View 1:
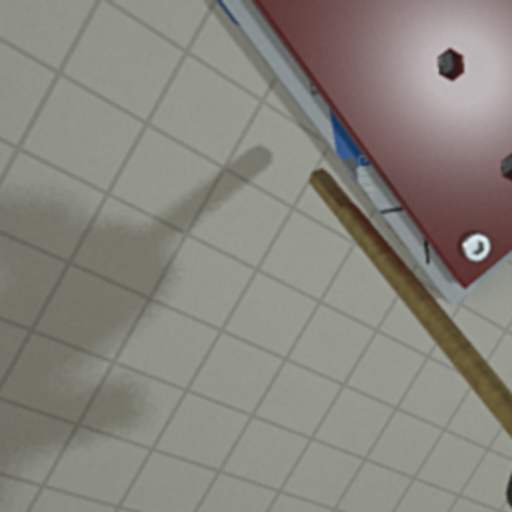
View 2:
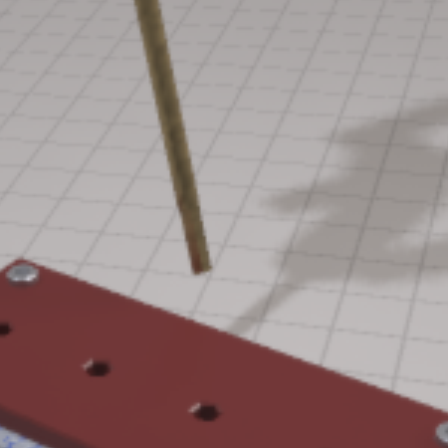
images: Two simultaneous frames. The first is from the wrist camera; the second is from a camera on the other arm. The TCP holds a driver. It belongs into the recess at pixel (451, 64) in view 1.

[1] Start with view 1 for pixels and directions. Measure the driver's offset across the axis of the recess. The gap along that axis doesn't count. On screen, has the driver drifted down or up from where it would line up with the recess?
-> Down

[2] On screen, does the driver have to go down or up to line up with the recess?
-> Up

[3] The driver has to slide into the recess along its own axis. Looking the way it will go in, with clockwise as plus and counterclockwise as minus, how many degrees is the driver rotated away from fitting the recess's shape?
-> +17°
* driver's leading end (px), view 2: (202, 271)

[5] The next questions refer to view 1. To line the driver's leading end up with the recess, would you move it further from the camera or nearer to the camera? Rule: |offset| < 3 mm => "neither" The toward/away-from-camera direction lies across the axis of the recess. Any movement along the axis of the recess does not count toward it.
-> further

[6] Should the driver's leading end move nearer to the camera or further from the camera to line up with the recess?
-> further
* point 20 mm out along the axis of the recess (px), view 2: (92, 239)
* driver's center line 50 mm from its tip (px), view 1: (497, 398)

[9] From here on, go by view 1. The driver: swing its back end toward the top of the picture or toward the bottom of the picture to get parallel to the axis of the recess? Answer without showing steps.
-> up

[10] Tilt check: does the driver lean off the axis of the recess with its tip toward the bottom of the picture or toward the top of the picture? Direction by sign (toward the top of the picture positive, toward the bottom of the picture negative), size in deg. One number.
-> +13
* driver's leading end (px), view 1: (319, 177)
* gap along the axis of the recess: 3 mm
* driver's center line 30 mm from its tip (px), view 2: (159, 65)
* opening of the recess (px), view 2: (97, 367)

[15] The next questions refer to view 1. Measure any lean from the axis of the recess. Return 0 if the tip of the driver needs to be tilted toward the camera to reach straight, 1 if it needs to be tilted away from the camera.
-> 1

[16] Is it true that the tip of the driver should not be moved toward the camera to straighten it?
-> Yes
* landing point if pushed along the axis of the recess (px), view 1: (313, 173)
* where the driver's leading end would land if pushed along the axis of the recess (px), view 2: (201, 287)
